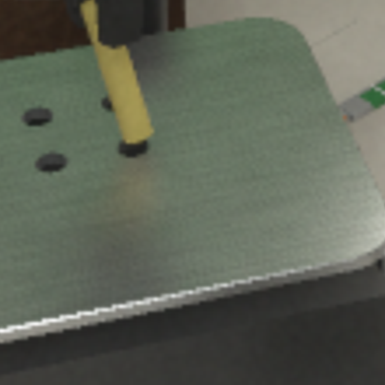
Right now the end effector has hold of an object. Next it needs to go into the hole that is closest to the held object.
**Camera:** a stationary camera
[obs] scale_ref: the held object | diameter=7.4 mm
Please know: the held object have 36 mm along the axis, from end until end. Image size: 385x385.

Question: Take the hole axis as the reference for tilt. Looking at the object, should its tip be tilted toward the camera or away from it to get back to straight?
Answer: away
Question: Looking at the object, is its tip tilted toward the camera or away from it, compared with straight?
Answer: toward
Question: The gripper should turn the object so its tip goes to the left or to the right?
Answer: So the tip goes to the left.
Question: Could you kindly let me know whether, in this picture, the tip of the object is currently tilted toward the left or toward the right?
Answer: The tip is tilted toward the right.
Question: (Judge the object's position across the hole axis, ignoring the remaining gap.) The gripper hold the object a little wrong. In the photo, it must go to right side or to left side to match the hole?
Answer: Left side
